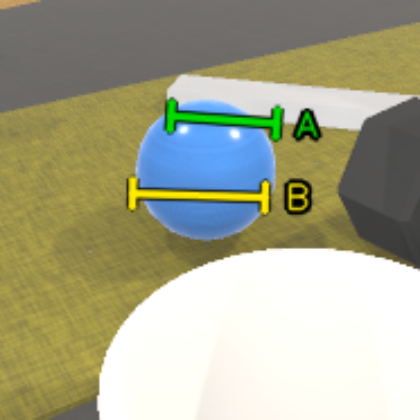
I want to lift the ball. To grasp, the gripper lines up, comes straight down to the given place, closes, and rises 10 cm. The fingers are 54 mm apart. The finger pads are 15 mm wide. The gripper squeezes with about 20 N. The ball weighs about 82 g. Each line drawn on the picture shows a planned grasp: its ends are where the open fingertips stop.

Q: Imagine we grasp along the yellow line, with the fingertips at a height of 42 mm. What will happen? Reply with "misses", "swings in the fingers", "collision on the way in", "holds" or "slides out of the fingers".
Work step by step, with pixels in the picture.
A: Open fingertips: (132, 193) and (265, 197)
Way in: clear.
Between the pads: nothing. They close 4 mm to the side of it.
Answer: misses
